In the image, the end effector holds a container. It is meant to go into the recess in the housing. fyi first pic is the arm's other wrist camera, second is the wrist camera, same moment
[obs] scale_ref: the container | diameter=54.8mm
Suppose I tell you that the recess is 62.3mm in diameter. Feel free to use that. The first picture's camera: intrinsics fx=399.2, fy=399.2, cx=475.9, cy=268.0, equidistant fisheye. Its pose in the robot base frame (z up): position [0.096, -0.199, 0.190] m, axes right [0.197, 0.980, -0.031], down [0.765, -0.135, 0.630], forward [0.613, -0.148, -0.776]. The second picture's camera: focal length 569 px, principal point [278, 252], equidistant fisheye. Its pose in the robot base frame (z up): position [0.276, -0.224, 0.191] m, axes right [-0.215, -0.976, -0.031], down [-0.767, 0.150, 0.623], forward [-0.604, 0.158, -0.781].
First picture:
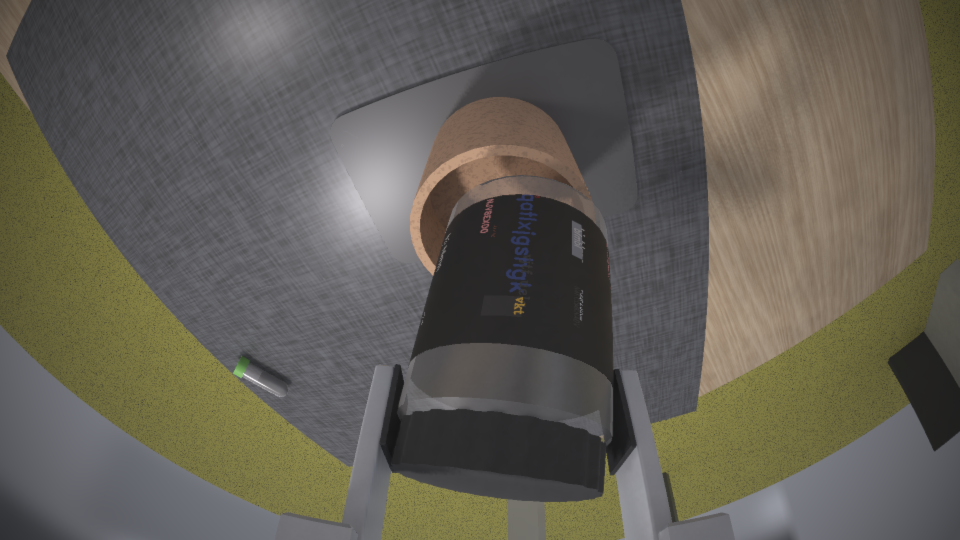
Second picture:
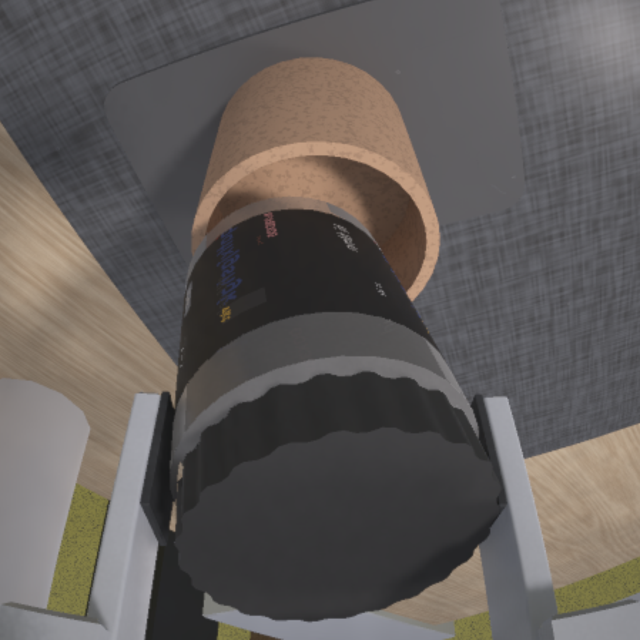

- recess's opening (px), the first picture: [503, 233]
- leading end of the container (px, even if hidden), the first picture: [527, 233]
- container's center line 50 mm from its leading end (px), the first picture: [512, 366]
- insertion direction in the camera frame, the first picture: [0.03, -0.63, 0.78]
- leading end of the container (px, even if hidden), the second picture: [286, 288]
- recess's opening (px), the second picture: [316, 253]
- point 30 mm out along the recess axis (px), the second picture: [318, 332]
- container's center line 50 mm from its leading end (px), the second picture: [313, 409]
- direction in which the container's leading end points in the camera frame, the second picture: [-0.10, -0.43, 0.90]
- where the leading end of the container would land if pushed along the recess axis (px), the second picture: [287, 268]
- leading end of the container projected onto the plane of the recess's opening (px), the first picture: [526, 221]

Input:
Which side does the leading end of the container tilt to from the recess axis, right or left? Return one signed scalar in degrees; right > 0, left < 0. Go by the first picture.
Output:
9

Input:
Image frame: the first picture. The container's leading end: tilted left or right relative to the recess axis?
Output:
right

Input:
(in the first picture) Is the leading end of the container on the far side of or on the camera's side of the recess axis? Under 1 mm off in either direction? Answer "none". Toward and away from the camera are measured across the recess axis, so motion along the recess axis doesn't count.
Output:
camera's side

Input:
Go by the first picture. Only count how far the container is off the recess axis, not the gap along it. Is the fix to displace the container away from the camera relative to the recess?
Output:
Yes

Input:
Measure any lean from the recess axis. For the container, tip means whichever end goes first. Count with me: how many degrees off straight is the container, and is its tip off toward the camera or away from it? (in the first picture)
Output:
12 degrees, toward the camera.

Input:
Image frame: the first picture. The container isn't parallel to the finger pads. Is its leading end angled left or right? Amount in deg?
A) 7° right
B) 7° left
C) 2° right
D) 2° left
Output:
A

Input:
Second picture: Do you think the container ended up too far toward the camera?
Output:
No

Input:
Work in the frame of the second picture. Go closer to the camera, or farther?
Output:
Closer.

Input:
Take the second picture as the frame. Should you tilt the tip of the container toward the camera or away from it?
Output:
toward
